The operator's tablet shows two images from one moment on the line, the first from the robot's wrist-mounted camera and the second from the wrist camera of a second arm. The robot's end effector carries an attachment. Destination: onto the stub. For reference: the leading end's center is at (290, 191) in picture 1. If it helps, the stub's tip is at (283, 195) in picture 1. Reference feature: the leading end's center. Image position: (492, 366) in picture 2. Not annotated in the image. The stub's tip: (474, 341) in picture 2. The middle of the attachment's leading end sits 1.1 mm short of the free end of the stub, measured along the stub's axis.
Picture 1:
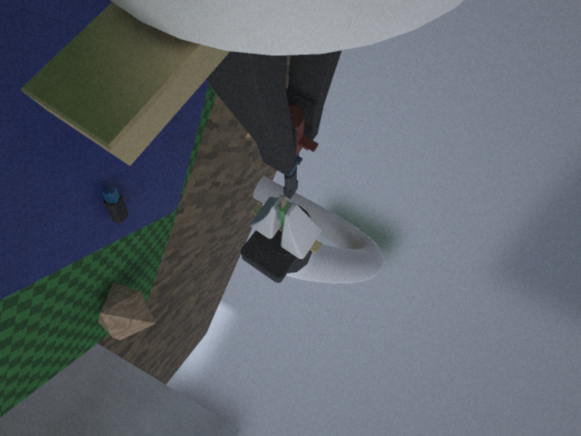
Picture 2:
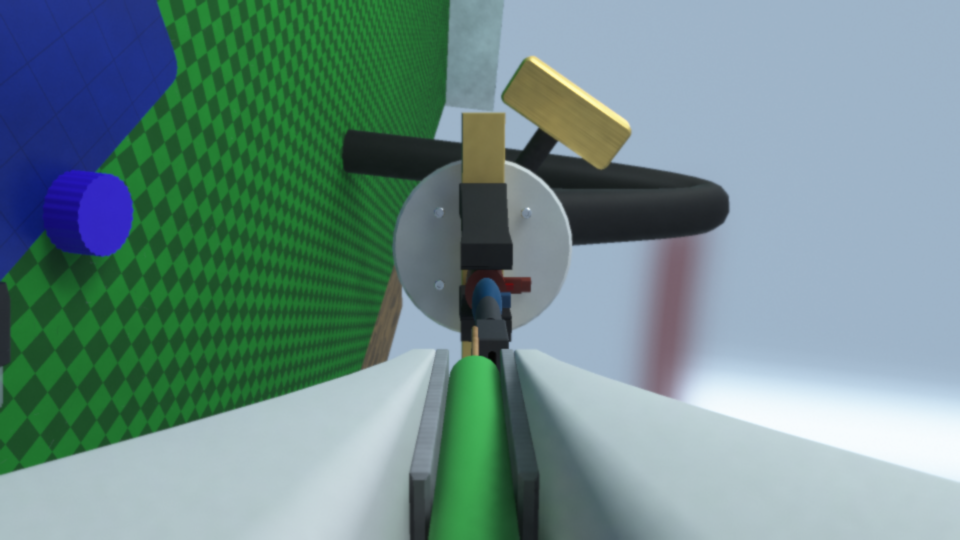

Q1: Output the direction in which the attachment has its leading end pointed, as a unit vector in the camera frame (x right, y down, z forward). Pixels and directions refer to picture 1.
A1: [0.02, 0.27, 0.96]
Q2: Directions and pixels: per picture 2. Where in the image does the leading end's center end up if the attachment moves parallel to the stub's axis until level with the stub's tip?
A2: (492, 368)
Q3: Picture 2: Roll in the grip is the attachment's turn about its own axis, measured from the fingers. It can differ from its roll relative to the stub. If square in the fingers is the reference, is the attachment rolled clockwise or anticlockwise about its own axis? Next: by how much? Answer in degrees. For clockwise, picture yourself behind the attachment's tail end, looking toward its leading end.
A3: 0 degrees
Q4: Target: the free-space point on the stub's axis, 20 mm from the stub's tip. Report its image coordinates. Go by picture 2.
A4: (474, 314)
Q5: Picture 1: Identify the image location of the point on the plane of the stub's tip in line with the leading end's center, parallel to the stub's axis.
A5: (290, 192)
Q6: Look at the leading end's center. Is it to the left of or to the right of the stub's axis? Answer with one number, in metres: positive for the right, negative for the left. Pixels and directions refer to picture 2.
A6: 0.0030
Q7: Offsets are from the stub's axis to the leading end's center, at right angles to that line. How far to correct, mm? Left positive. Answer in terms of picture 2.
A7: 3.0 mm
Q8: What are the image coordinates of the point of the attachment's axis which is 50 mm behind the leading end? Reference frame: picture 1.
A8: (290, 161)
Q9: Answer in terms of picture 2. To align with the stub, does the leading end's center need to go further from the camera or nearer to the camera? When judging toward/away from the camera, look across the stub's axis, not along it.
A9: Nearer
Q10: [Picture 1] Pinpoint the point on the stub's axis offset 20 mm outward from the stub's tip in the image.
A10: (282, 185)
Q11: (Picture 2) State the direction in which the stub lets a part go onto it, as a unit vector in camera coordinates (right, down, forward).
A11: [0.01, 0.17, -0.99]
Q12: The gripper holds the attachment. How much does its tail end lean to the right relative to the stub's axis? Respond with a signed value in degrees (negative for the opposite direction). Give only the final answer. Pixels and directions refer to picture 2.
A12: 0
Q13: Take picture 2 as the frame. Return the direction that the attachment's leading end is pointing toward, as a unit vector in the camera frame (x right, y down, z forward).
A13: [0.01, 0.17, -0.99]
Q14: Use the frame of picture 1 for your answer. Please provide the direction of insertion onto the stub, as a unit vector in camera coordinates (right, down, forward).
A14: [0.02, 0.27, 0.96]
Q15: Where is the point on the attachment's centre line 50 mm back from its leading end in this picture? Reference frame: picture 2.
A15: (486, 305)
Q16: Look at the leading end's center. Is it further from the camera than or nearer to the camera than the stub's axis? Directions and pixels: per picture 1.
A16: Further
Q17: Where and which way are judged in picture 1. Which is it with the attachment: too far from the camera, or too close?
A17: Too far from the camera, 2.4 mm.
